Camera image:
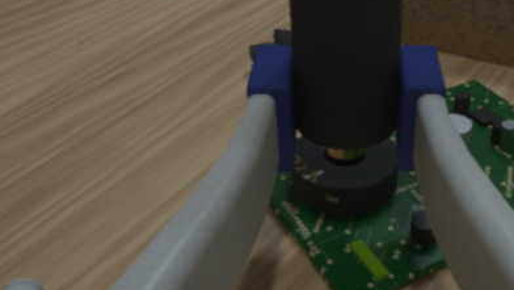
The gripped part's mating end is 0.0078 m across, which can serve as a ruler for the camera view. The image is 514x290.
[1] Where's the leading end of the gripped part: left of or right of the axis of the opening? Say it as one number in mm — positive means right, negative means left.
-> 0.3
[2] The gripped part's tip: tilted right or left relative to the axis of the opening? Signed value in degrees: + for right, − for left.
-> 0
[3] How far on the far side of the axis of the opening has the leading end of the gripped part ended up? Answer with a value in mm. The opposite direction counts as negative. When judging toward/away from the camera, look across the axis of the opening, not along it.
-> -11.7
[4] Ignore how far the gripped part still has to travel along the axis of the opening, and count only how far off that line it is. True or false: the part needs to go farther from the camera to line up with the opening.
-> True
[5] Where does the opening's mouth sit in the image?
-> [344, 153]
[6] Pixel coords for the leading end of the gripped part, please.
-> [346, 147]
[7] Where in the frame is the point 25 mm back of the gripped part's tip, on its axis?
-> [346, 25]
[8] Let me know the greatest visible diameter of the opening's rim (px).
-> 42 px
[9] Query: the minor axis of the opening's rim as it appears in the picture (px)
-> 25 px
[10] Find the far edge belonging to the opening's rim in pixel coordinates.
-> [344, 141]
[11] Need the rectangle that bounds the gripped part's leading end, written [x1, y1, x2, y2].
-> [325, 135, 366, 159]
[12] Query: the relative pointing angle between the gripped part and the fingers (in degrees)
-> 90°
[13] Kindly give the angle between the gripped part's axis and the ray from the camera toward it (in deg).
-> 54°
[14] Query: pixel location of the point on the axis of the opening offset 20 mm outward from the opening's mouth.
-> [344, 70]
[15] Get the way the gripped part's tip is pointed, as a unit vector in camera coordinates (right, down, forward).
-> [0.00, 0.84, 0.55]
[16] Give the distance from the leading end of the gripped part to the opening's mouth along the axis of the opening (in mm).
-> 10.2 mm
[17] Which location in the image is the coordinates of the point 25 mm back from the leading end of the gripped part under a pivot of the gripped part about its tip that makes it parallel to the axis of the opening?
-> [346, 25]
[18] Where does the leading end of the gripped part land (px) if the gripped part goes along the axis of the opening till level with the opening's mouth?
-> [346, 189]
